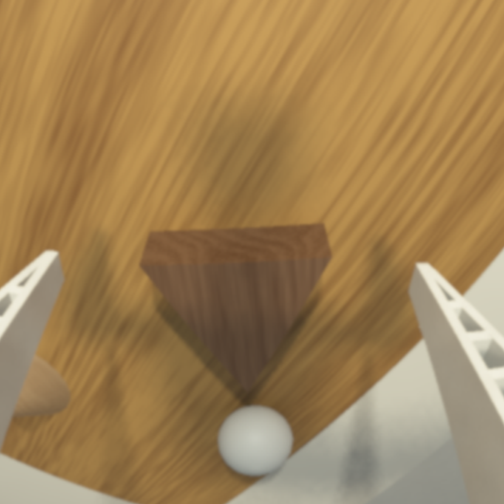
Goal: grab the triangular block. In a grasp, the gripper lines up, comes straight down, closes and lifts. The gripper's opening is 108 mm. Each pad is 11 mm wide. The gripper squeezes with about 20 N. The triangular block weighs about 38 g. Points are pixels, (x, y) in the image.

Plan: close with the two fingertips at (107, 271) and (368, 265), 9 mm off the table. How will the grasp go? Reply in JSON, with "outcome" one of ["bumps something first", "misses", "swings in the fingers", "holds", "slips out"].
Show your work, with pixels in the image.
Way in: clear.
The fingers overlap it by 15 mm from their tips.
Width at the pads: 62 mm
Once gripped, the pads press on it about 25° from head-on.
Weight: about 38 g
Center of mass: (240, 295), 10 mm horizontally from the middle of where it's gripped
The pads can hold that.
Answer: {"outcome": "holds"}
